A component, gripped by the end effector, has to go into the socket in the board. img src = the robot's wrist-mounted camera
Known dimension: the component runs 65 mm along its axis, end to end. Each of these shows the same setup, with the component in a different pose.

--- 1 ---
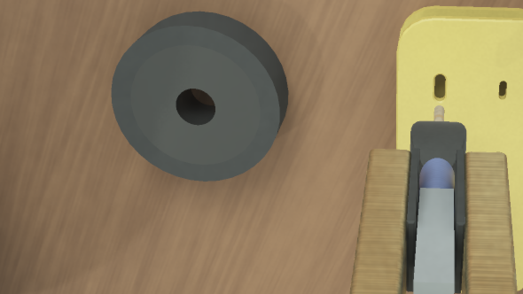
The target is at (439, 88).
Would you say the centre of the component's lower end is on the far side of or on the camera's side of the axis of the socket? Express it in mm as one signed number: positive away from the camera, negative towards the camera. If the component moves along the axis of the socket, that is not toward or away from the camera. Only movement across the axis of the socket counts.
0
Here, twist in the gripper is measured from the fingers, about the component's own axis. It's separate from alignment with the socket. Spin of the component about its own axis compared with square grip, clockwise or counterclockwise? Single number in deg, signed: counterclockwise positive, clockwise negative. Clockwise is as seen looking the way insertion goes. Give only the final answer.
0
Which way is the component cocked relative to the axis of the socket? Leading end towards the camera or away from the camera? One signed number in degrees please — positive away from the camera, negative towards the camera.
0
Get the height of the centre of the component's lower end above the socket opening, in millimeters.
17 mm

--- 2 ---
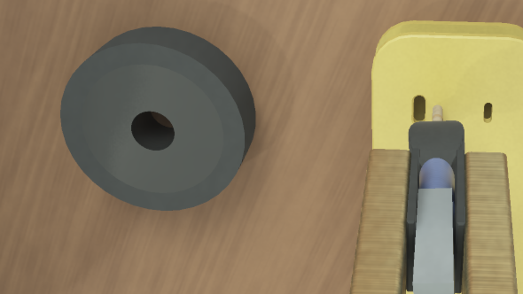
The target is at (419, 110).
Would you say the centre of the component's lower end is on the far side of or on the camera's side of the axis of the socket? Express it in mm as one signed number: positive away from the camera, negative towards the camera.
1
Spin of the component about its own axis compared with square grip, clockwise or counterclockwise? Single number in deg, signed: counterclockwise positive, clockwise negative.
4
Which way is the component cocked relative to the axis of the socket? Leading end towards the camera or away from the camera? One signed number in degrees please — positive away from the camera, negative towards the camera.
0
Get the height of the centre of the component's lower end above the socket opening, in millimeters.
0 mm

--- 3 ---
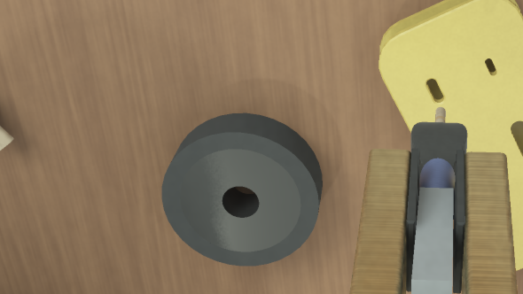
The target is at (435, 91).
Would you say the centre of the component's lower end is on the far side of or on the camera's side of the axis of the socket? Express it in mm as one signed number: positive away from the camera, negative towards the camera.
-3
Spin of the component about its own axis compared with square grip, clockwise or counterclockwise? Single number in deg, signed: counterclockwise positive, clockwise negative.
0
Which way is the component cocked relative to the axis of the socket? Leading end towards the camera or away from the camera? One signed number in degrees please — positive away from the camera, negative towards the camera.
2
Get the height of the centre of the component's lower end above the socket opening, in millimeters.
24 mm

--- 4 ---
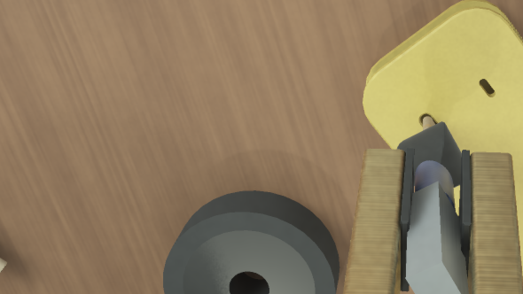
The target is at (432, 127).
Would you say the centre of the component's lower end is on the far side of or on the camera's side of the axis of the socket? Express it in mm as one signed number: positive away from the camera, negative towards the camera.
0
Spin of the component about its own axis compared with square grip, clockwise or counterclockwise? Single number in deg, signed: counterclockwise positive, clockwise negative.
29
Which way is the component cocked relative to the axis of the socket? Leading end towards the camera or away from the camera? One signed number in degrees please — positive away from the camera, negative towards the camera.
0
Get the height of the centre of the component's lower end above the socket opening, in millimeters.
1 mm

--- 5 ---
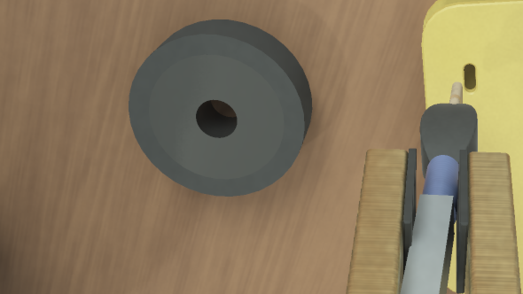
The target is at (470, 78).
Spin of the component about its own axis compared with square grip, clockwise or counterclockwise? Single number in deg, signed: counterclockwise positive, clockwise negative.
3
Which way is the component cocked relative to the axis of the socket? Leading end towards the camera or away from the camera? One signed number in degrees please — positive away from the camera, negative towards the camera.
-10
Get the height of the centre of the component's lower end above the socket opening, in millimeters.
9 mm

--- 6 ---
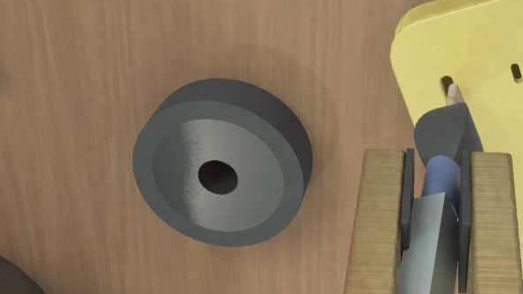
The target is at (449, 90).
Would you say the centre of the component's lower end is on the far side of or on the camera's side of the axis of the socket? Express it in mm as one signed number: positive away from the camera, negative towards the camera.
0
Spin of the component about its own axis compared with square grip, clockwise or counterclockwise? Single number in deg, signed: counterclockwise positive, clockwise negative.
21
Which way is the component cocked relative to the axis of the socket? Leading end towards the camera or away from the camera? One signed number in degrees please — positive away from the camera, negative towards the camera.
-5
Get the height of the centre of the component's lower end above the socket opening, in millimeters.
2 mm

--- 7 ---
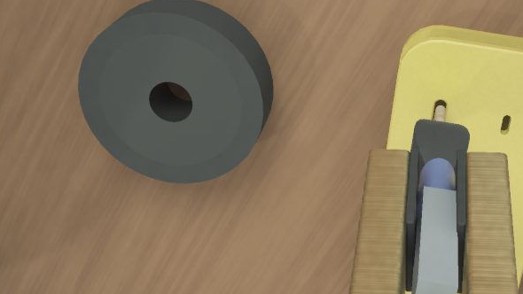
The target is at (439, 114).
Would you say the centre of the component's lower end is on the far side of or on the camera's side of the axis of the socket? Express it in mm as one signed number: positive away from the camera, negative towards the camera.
0
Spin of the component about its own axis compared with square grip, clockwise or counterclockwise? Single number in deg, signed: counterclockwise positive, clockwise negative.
-8
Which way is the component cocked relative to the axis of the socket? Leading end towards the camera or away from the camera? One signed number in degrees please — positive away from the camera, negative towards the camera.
0
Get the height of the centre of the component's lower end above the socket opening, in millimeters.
2 mm

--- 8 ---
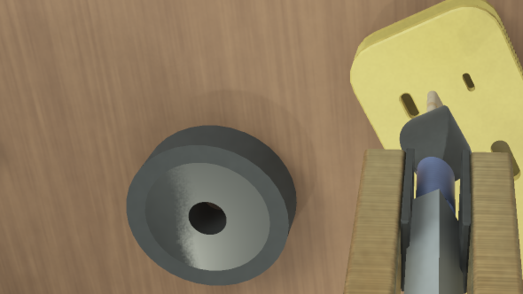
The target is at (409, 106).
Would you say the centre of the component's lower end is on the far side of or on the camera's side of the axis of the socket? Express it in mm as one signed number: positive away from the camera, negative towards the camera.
-7
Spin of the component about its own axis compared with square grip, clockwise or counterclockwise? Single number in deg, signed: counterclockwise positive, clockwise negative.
27
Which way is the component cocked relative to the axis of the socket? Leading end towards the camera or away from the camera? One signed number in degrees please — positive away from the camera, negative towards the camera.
-6
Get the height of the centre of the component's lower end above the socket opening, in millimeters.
12 mm
